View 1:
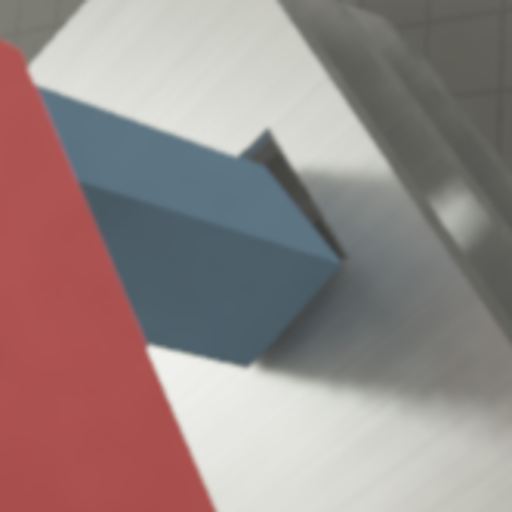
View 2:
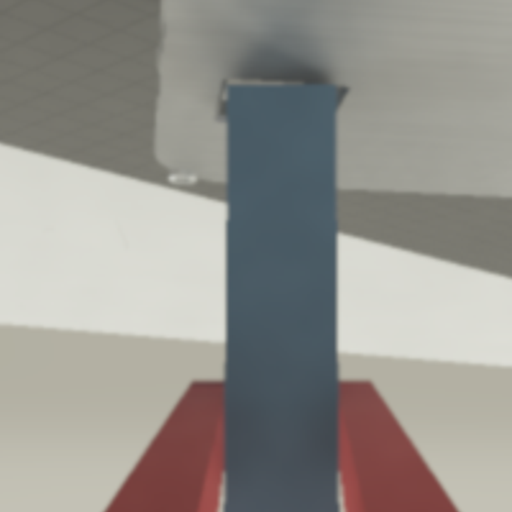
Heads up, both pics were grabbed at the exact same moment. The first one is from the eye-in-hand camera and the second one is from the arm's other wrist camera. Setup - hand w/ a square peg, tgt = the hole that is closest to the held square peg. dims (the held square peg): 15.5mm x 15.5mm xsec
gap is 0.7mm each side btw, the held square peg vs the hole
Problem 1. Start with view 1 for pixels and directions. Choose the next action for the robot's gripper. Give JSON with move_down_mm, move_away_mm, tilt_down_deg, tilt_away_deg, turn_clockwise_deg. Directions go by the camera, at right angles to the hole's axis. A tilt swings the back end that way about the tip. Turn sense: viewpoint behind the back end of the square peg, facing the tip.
{"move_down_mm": -2.0, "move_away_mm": 2.4, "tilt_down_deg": 1, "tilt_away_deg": -2, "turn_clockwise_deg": 8}
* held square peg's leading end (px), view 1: (256, 265)
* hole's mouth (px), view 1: (247, 243)
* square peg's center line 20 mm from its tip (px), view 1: (121, 225)
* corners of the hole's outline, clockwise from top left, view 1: (165, 232), (266, 136), (340, 257), (227, 354)
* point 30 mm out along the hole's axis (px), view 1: (45, 185)
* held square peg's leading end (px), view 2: (281, 101)
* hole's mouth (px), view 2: (278, 105)
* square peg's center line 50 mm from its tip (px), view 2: (281, 441)
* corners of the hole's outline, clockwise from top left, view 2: (228, 81), (344, 88), (323, 126), (218, 120)
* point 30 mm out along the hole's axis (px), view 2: (276, 299)
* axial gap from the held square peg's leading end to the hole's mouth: 0.5 mm
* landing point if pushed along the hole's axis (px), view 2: (281, 97)
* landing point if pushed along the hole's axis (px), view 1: (259, 266)
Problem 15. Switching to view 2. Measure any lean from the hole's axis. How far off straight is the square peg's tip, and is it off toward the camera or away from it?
2°, toward the camera
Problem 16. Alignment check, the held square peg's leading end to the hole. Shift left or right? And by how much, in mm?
left, 0.4 mm
